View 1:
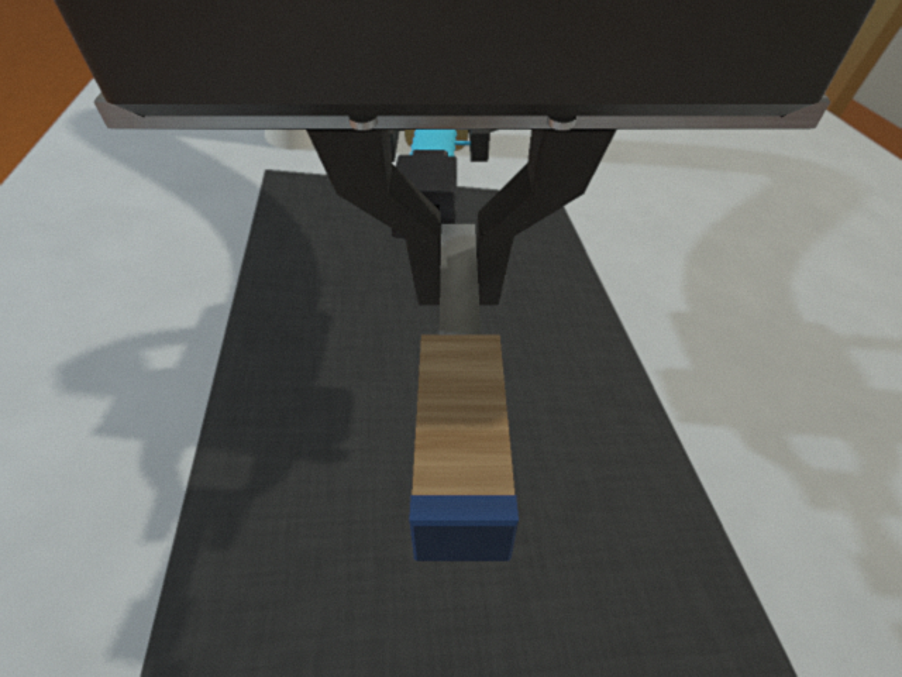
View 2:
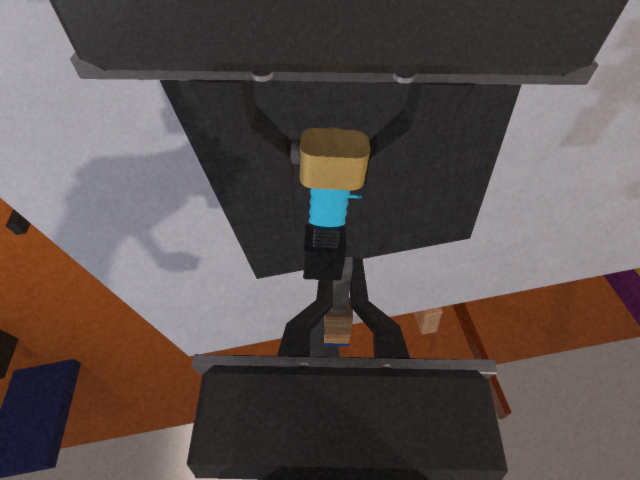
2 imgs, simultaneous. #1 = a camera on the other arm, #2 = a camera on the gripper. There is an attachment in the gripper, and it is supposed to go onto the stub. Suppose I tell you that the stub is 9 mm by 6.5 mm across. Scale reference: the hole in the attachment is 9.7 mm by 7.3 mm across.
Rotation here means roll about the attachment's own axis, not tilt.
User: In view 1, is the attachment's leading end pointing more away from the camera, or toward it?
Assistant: Toward
